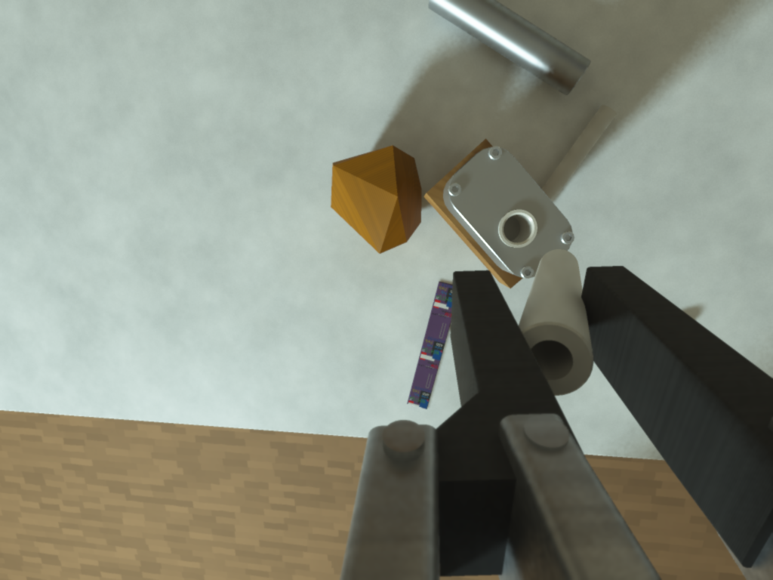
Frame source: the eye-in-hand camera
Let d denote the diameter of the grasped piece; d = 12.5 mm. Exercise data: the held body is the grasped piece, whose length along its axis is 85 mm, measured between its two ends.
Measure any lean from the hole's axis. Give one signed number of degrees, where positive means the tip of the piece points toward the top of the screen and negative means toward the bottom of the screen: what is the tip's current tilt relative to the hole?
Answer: 5

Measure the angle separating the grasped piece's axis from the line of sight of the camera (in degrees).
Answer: 10

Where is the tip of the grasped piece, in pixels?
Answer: (558, 267)

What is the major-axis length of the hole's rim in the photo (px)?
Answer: 29

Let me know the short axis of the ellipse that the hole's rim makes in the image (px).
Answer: 28

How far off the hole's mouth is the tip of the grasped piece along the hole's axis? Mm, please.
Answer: Unclear from nearly end-on: roughly 51 to 73 mm. A look from the side would settle it.

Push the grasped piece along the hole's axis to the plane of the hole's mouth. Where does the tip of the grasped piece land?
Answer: (515, 256)

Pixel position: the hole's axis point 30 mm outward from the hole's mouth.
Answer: (538, 228)

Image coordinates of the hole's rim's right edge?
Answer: (532, 228)

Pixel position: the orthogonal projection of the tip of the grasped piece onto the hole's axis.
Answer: (563, 229)

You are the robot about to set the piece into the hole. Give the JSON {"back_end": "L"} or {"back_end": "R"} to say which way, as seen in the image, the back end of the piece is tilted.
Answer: {"back_end": "L"}

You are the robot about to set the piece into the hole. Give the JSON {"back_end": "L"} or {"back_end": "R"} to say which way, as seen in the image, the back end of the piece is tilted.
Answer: {"back_end": "L"}

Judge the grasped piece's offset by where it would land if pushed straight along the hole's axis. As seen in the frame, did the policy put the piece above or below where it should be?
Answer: Below

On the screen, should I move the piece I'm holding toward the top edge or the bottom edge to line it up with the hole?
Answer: top

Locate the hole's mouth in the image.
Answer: (518, 228)

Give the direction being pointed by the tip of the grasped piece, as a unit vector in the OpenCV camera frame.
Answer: [0.37, -0.22, 0.90]
